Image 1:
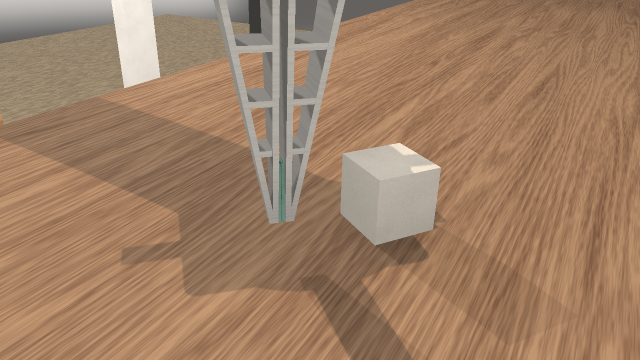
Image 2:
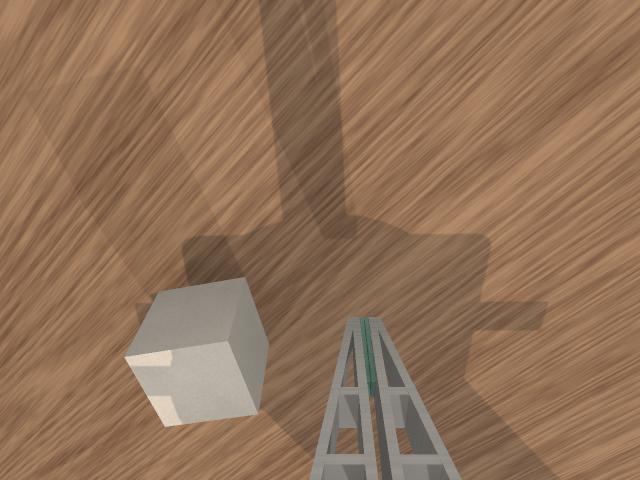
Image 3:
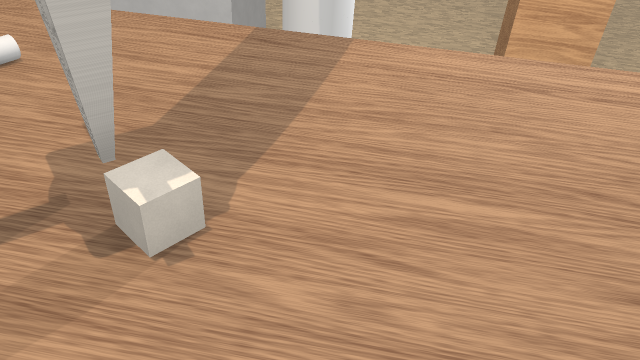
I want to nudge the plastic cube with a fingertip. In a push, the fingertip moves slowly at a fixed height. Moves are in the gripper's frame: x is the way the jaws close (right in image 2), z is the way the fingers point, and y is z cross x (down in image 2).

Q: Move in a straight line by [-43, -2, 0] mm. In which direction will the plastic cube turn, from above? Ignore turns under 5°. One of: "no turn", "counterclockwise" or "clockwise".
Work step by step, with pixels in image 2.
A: The push goes from [363, 324] to [210, 318].
In image 2, it goes mostly left.
The center of mass is at [206, 349]. Projected to the push's height, it's at [207, 345].
The push's line passes above the center of mass.
Pushing left, above the center of mass, turns it counterclockwise.
Answer: counterclockwise
